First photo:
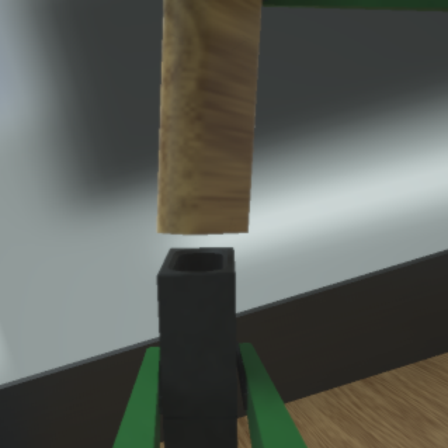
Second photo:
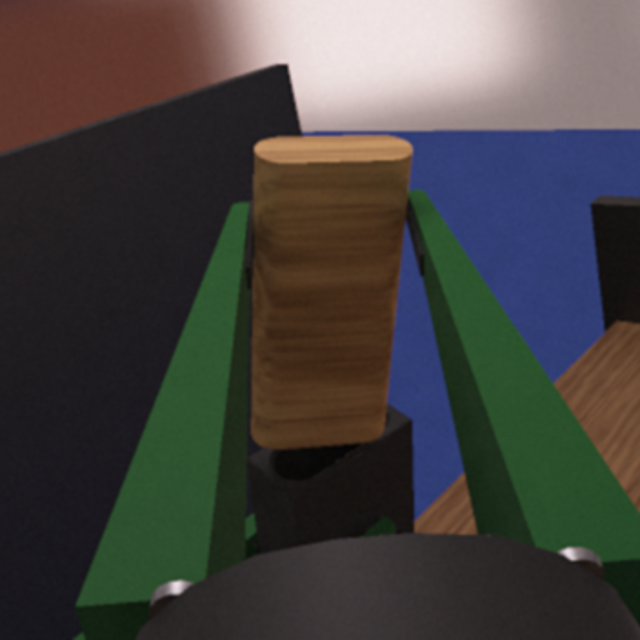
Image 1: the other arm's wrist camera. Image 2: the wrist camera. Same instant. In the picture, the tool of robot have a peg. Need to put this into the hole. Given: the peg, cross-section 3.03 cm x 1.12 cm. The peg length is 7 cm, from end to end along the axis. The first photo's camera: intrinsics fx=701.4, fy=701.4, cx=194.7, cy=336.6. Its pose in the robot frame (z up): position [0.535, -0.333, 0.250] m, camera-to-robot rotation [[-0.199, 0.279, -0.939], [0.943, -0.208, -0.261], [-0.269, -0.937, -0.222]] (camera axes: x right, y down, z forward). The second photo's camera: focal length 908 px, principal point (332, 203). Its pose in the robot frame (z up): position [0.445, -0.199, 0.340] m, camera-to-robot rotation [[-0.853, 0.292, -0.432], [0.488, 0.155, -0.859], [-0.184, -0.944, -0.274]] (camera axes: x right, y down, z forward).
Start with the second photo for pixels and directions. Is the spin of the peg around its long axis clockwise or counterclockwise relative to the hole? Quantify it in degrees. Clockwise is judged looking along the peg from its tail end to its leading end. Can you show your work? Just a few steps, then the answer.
Across its leading end, its midline runs from (252, 433) to (382, 423)
Matched to the hole, that would run from (265, 457) to (367, 401)
So it's rolled about 31° clockwise
Answer: Clockwise, 31°

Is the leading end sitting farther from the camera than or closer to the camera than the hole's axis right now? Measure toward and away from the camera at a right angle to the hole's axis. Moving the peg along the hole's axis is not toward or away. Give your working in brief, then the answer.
The second photo: leading end at (318, 428), hole at (330, 437)
The first photo: leading end at (204, 232), hole at (199, 259)
Let g be the gap along the axis, d the offset away from the second photo's camera, and s the offset to the right in the second photo
s ≈ -2.7 mm
In the second photo it looks 2.3 mm out along the axis: 0.73 g + 0.68 d + 0.01 s = 2.3
In the first photo it looks 6.1 mm out along the axis: 0.99 g + 0.11 d + 0.13 s = 6.1
Solving: g = 7.0 mm, d = -4.1 mm
Answer: Closer

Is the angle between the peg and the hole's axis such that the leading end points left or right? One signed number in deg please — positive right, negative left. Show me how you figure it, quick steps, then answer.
Leading end at (318, 428)
50 mm back along its center line: (329, 237)
If it were straight, that would be at (302, 238)
The difference has a component of 27.2 px right
At about 5.01 px/mm, that's 27.2 / 5.01 = 5.4 mm
Its tail end leans asin(5.4 / 50) = 6° that way, so its leading end points left
Answer: -6

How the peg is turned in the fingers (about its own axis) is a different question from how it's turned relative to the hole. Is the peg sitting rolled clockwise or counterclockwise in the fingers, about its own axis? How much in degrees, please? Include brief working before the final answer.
Across its leading end, its midline runs from (252, 433) to (382, 423)
Square in the fingers, that would run from (251, 428) to (384, 428)
So it's rolled about 7° counterclockwise
Answer: Counterclockwise, 7°

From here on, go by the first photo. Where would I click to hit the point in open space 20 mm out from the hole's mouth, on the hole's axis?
(196, 174)

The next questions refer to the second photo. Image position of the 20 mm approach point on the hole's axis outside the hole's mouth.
(325, 370)

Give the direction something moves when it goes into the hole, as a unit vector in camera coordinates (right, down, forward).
[0.06, 0.88, 0.48]

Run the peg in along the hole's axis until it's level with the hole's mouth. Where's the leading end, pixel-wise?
(320, 451)

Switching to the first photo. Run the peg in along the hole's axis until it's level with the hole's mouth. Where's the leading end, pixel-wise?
(205, 262)
